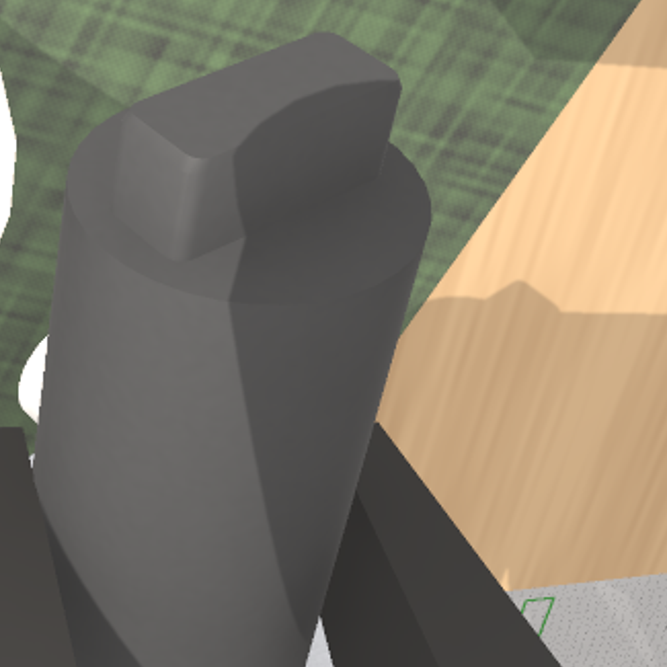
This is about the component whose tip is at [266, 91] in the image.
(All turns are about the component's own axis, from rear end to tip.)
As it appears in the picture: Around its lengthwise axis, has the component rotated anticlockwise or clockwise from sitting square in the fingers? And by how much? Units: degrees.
anticlockwise, 30°
